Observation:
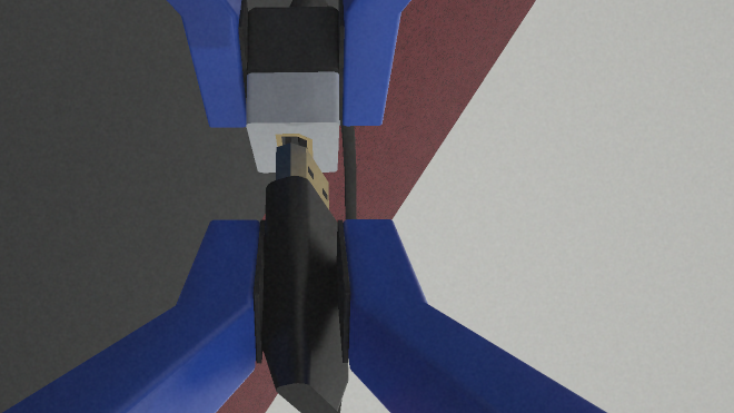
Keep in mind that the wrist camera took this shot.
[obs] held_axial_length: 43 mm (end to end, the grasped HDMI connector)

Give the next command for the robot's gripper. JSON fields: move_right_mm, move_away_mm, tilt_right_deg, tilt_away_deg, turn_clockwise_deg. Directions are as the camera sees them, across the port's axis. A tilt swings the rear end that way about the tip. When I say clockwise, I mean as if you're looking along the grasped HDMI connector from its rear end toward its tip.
{"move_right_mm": -1.9, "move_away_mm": 20.6, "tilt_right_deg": 0, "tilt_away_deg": 20, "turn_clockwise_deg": 22}
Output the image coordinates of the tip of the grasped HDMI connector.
[305, 167]
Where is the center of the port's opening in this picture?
[295, 149]
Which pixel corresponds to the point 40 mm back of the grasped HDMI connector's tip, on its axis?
[307, 380]
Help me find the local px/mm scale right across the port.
4.9
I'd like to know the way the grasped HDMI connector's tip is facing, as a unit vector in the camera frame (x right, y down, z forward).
[-0.01, -0.86, 0.52]
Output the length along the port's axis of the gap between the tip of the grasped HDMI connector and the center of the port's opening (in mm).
11 mm
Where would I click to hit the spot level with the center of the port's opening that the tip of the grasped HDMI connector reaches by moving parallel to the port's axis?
[305, 106]
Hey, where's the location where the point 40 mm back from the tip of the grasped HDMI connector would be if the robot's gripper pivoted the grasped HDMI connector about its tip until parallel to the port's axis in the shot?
[305, 402]
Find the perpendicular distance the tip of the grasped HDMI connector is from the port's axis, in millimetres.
21 mm
